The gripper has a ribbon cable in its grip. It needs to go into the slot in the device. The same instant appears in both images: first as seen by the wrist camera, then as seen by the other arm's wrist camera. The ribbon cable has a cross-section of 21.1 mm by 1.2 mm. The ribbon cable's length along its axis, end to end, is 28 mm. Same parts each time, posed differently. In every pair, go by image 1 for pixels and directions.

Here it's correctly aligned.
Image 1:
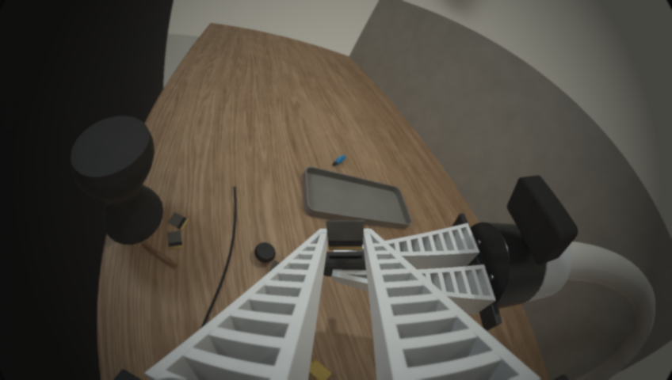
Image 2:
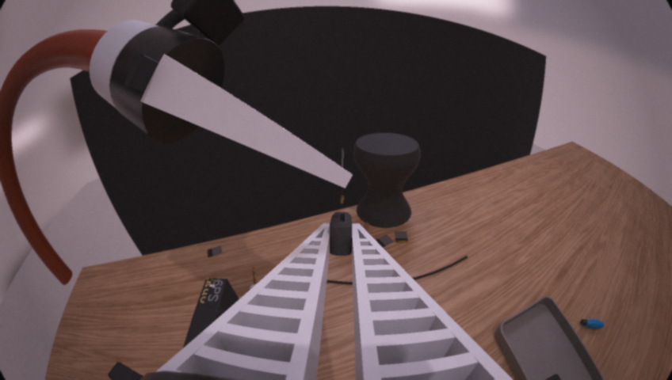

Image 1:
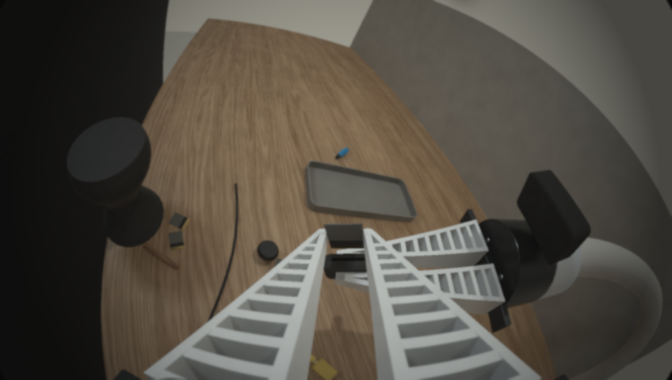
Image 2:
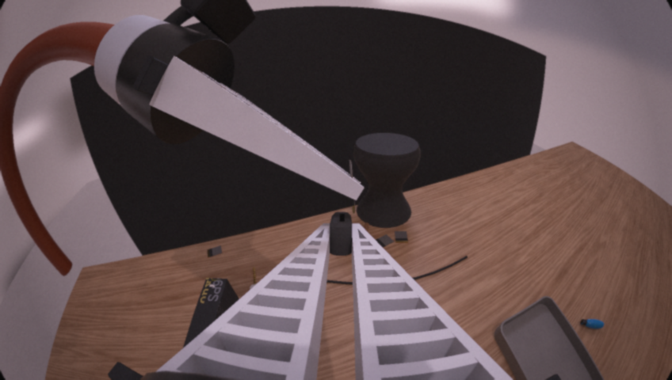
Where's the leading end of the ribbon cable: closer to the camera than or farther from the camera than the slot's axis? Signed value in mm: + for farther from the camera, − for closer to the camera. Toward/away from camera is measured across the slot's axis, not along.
6.7
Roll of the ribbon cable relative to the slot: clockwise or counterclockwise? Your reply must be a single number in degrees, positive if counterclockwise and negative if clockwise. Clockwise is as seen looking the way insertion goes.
-3
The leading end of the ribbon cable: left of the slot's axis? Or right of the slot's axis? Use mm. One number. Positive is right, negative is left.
-0.8
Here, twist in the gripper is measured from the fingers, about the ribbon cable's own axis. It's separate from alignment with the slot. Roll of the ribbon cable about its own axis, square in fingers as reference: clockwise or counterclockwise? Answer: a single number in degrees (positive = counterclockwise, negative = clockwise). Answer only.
-3
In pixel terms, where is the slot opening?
(349, 259)
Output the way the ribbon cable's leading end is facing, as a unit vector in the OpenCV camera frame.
[0.13, 0.66, 0.74]
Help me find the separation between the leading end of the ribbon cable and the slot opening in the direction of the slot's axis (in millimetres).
3.3 mm

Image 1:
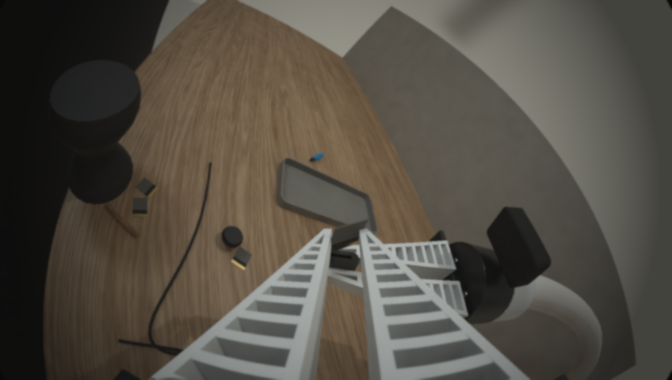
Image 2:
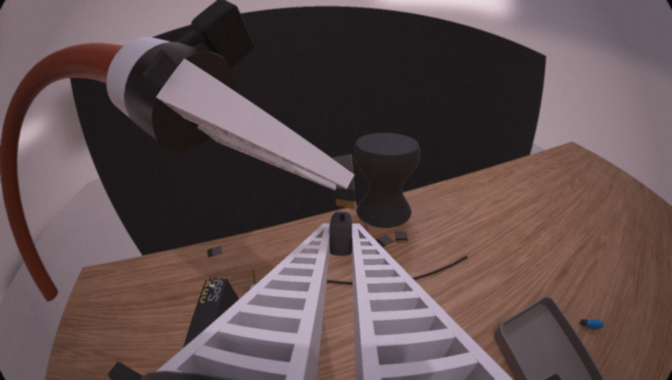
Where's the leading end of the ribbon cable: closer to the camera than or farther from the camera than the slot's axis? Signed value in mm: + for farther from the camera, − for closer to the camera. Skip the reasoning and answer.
2.7
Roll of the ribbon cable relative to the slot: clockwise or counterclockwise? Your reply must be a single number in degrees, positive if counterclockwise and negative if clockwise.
28
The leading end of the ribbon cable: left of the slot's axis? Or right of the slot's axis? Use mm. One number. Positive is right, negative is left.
2.2
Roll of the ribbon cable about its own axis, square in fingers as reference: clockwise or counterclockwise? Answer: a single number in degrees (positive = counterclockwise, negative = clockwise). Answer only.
26
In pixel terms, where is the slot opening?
(334, 254)
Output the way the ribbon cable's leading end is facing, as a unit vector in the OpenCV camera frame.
[-0.20, 0.67, 0.72]
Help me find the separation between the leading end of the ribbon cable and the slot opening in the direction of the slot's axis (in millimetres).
6.1 mm

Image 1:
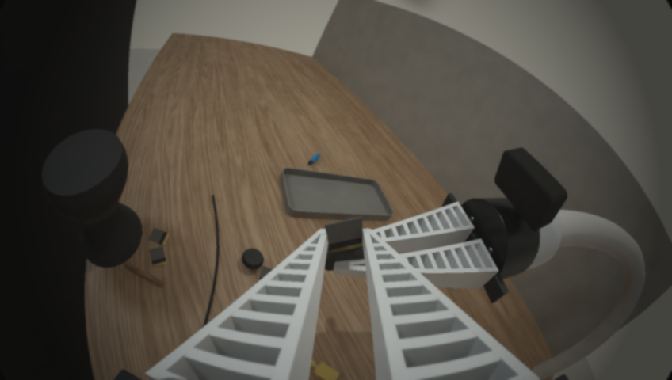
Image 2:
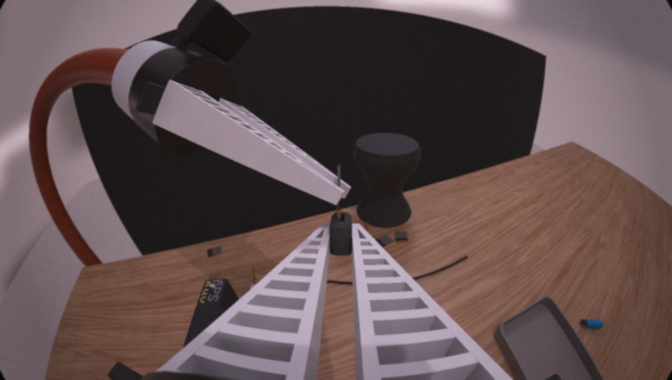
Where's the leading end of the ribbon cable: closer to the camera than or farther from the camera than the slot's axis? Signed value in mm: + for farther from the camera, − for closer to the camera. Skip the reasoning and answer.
-2.1
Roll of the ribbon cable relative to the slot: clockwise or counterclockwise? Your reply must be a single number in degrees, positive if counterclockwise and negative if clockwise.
3
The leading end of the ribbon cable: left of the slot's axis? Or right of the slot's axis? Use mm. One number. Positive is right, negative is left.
0.2
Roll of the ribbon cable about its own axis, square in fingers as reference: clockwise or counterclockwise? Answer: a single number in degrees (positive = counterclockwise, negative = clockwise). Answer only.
12
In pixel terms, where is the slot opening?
(346, 247)
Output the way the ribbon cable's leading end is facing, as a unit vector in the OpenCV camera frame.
[0.10, 0.74, 0.67]
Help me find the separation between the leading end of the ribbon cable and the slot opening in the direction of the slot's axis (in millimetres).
0.8 mm

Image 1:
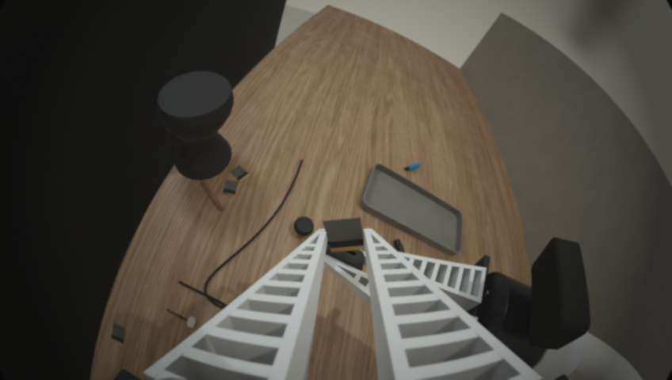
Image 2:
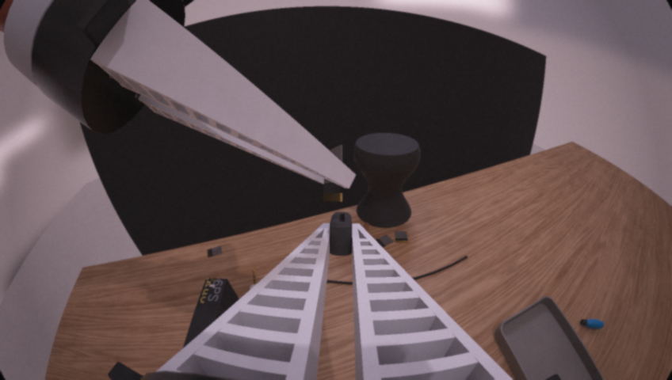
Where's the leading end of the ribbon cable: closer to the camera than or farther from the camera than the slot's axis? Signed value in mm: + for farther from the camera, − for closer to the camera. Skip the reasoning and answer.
-8.5
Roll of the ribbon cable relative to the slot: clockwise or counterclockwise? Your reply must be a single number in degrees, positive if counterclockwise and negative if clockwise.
27
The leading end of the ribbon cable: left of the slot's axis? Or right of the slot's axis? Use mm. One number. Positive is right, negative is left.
4.7
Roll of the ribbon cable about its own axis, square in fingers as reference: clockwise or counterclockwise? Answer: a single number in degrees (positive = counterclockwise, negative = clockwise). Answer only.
0
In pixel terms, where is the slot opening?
(340, 247)
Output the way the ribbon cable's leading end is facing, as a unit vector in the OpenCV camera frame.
[0.17, 0.78, 0.60]
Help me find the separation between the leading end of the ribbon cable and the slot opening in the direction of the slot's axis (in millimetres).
9.9 mm

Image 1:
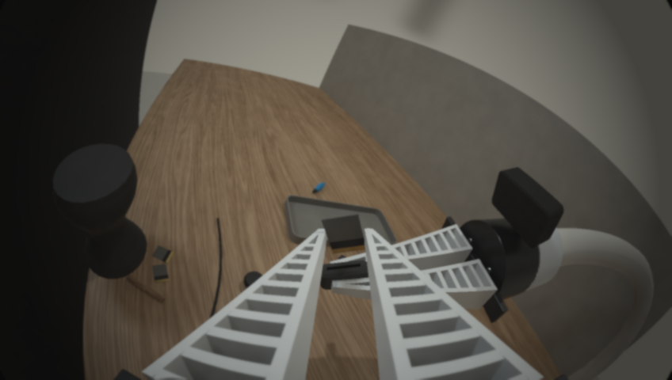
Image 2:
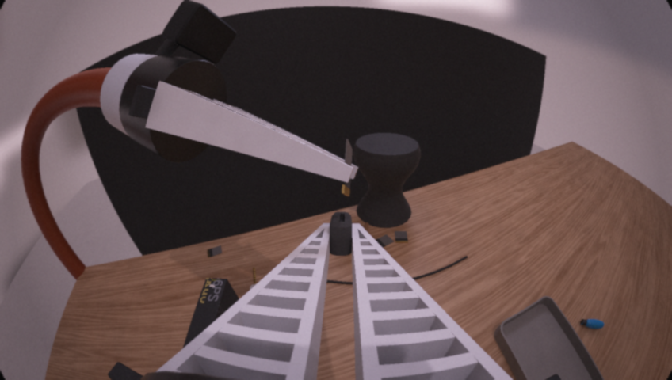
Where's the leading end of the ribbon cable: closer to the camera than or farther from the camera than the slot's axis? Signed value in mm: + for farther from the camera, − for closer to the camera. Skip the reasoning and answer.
2.4
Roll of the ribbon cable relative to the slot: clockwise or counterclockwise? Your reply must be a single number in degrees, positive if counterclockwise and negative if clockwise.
-9
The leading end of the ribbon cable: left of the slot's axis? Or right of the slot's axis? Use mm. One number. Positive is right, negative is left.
4.0
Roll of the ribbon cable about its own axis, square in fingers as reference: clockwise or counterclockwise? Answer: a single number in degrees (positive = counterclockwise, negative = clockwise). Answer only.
-1
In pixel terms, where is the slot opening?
(343, 266)
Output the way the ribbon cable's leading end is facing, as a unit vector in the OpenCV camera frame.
[0.24, 0.83, 0.50]
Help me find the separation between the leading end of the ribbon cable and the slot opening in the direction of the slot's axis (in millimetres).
13.0 mm
